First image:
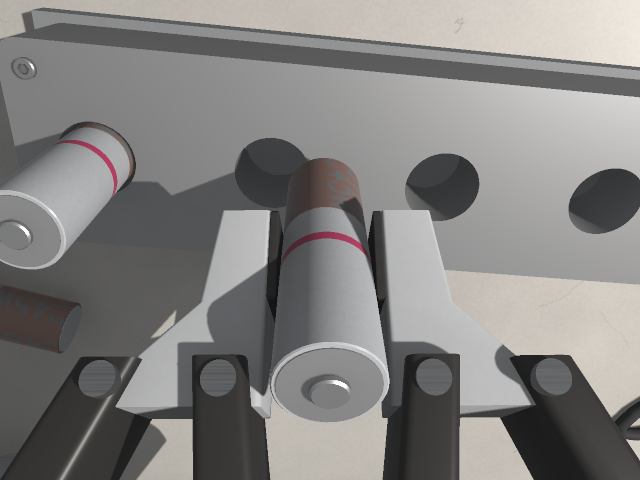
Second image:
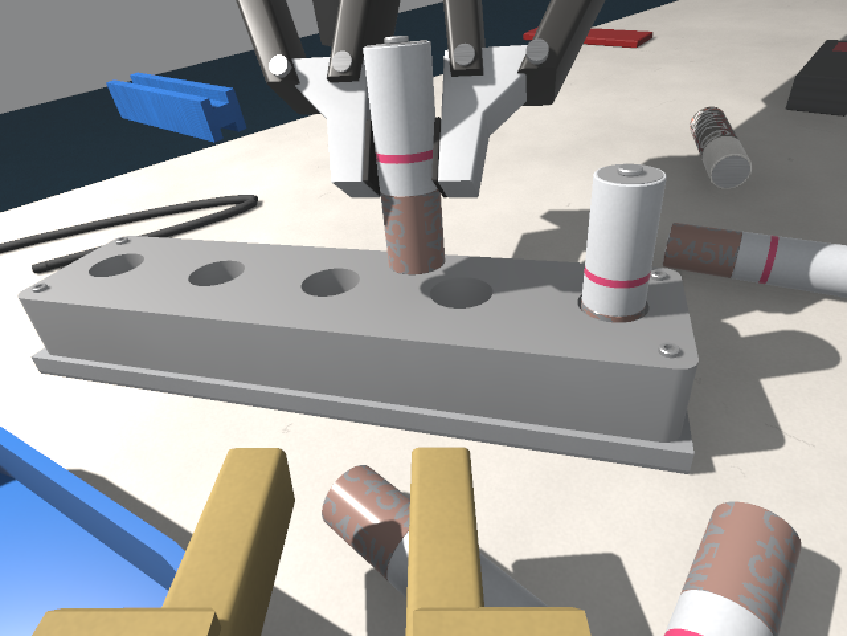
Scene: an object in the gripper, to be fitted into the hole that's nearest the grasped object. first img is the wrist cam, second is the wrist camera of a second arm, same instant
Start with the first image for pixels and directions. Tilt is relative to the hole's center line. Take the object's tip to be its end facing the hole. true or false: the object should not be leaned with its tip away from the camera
false
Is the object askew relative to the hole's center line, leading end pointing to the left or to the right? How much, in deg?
Left, 1°
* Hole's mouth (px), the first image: (272, 174)
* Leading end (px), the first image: (323, 189)
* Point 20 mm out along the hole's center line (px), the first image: (262, 217)
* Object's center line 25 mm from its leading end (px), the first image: (325, 263)
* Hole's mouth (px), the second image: (461, 292)
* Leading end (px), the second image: (417, 264)
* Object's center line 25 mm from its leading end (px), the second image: (407, 164)
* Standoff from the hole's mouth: 7.7 mm
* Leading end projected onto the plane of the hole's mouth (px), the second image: (419, 290)
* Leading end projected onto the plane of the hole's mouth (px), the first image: (323, 174)
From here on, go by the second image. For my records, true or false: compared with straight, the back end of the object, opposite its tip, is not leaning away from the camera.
False
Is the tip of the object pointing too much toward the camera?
Yes
